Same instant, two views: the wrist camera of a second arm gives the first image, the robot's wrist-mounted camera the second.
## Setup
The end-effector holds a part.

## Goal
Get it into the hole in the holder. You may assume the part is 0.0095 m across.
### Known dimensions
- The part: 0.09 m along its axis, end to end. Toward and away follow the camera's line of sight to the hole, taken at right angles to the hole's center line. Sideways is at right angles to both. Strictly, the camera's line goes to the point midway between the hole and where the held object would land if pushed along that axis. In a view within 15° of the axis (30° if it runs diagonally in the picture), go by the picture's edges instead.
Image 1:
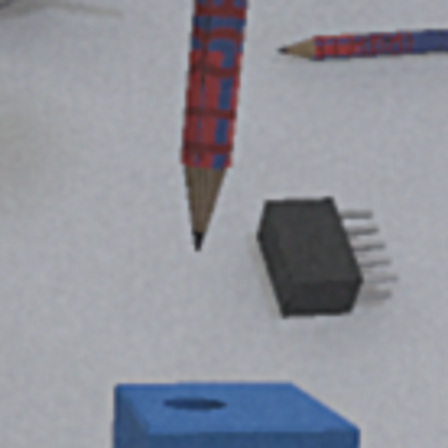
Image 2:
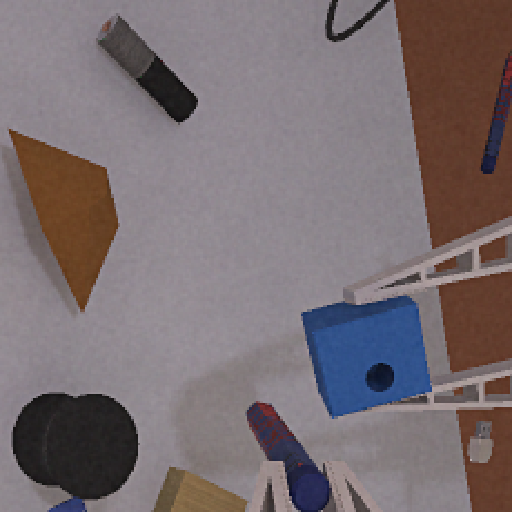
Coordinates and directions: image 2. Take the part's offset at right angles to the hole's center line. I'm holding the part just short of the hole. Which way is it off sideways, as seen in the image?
Left.
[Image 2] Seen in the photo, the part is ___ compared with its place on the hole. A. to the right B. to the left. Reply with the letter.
B
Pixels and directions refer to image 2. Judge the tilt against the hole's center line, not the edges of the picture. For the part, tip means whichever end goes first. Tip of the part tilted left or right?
Left
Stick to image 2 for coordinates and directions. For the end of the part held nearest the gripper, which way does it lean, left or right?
right
